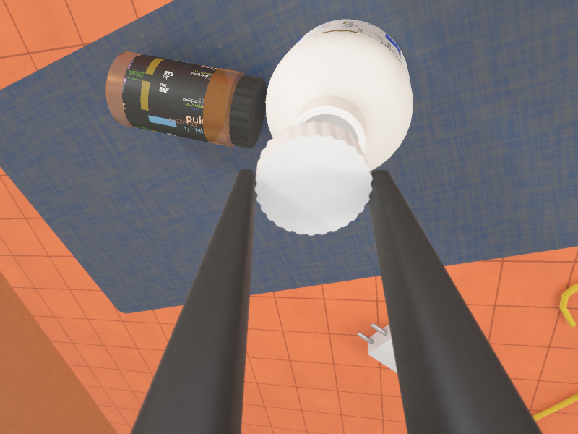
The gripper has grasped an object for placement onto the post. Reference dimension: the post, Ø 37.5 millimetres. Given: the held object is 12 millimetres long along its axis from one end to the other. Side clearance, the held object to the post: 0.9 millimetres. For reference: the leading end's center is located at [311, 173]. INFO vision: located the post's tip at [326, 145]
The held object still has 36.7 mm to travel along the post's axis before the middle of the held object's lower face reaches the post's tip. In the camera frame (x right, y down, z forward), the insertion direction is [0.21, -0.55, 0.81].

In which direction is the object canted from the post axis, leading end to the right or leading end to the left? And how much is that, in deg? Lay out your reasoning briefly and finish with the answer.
Leading end at [311, 173]
10 mm back along its center line: [313, 186]
If it were straight, that would be at [307, 185]
The difference has a component of 5.4 px to the right
At about 2.64 px/mm, that's 5.4 / 2.64 = 2.0 mm
Its back end leans asin(2.0 / 10) = 12° that way, so its leading end points to the left
Answer: 12 degrees left

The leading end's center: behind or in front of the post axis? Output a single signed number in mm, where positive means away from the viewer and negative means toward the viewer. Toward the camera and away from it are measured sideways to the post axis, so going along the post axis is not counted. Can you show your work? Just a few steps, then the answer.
Leading end at [311, 173], post at [326, 145]
Gap along the axis ≈ 36.7 mm
Pushed straight on, it lands at [323, 136]
Its miss has a component of 6.9 px toward the viewer
Scale that way ≈ 1.95 px/mm
Offset = 6.9 / 1.95 = 3.5 mm
Answer: -3.5

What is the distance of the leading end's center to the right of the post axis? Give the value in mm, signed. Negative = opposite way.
-2.5
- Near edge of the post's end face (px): [337, 110]
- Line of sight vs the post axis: 25 degrees
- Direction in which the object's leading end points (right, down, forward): [0.00, -0.58, 0.82]
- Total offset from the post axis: 4.4 mm
